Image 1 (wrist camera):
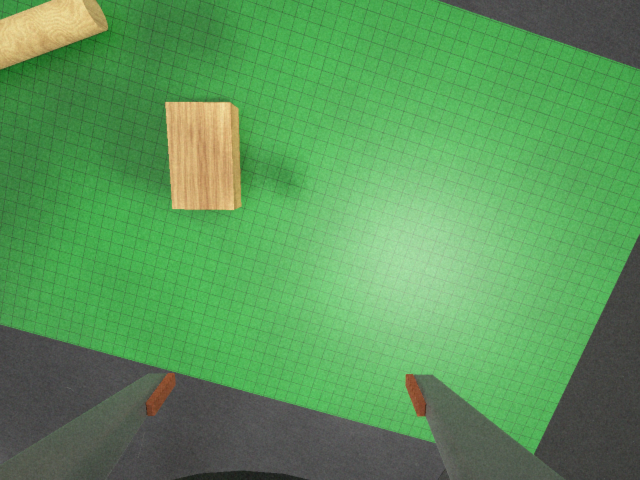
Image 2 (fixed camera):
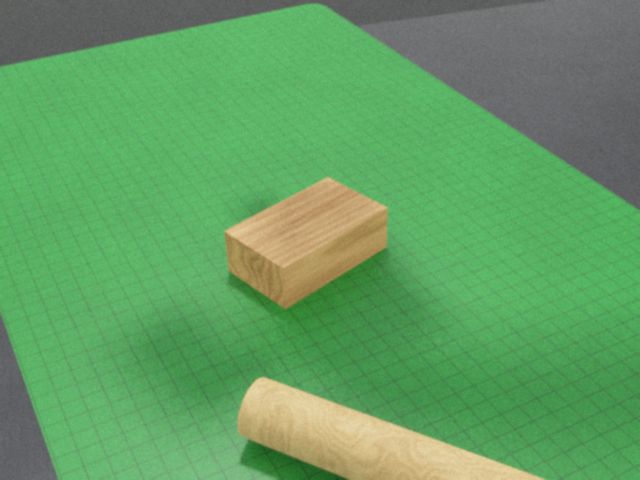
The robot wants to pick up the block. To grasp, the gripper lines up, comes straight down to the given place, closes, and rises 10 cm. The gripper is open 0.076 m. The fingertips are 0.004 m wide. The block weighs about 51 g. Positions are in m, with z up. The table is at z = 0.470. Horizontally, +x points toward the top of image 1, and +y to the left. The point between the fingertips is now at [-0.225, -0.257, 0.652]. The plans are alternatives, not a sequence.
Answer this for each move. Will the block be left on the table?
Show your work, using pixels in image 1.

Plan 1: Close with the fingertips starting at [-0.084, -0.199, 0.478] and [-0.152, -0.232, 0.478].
Open fingertips: [226, 65] and [274, 162]
Their height above the table: 0.008 m
Way in: clear.
Between the pads: nothing. They close 0.005 m to the side of it.
Answer: Yes.

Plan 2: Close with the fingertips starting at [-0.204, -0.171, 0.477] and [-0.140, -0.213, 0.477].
Open fingertips: [199, 229] and [249, 146]
Their height above the table: 0.007 m
Way in: clear.
The fingers overlap it by 0.018 m from their tips.
They meet a corner or a slope.
That's too steep for friction to hold.
Answer: Yes.

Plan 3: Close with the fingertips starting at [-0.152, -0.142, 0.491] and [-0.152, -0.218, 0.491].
Open fingertips: [148, 161] and [252, 162]
Their height above the table: 0.021 m
Way in: clear.
The fingers overlap it by 0.005 m from their tips.
Width at the pads: 0.044 m
Once gripped, the pads press on it head-on.
Weight: about 51 g
Center of mass: [206, 157], 0.003 m horizontally from the middle of where it's gripped
The pads can hold that.
Answer: No.

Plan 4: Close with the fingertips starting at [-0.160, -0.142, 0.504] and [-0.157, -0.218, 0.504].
Open fingertips: [141, 173] and [250, 169]
Their height above the table: 0.034 m
Way in: clear.
Between the pads: nothing. They close 0.008 m short of it.
Answer: Yes.

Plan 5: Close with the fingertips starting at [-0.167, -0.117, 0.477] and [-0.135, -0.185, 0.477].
Open fingertips: [125, 182] and [212, 139]
Their height above the table: 0.007 m
Way in: a finger hits the block at [204, 134].
Answer: Yes.

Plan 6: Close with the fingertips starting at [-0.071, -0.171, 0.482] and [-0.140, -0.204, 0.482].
Open fingertips: [184, 45] and [235, 145]
Their height above the table: 0.012 m
Way in: a finger hits the block at [229, 146].
Answer: Yes.

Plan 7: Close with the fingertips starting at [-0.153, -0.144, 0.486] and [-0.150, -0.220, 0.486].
Open fingertips: [154, 163] and [256, 159]
Their height above the table: 0.016 m
Way in: clear.
The fingers overlap it by 0.009 m from their tips.
Width at the pads: 0.044 m
Once gripped, the pads press on it head-on.
Weight: about 51 g
Center of mass: [206, 157], 0.003 m horizontally from the middle of where it's gripped
The pads can hold that.
Answer: No.

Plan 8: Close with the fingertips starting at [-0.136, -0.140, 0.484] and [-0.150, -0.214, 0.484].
Open fingertips: [147, 139] and [249, 158]
Their height above the table: 0.014 m
Way in: clear.
The fingers overlap it by 0.011 m from their tips.
Width at the pads: 0.046 m
Once gripped, the pads press on it about 10° from head-on.
Weight: about 51 g
Center of mass: [206, 157], 0.005 m horizontally from the middle of where it's gripped
The pads can hold that.
Answer: No.
